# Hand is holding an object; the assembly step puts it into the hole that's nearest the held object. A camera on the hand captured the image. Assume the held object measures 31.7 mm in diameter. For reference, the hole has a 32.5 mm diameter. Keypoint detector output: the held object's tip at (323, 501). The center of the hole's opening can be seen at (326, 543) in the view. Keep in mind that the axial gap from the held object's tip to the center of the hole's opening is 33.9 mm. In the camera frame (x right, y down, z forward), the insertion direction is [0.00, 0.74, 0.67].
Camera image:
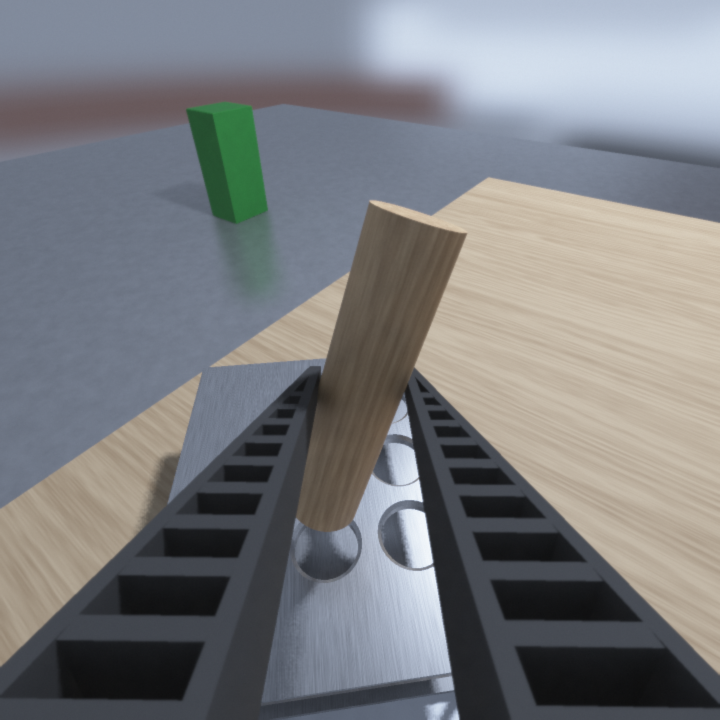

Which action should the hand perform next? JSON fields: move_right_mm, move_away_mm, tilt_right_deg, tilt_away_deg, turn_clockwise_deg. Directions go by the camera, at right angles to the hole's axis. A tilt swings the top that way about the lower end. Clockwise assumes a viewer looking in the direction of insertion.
{"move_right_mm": -1.1, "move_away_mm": -4.7, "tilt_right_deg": -18, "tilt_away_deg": -11, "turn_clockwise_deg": 0}
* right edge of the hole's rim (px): (357, 537)
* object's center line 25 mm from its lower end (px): (336, 461)
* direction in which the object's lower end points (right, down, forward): [-0.27, 0.85, 0.45]
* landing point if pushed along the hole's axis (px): (327, 533)
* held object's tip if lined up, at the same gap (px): (321, 511)
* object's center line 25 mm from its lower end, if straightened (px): (319, 471)
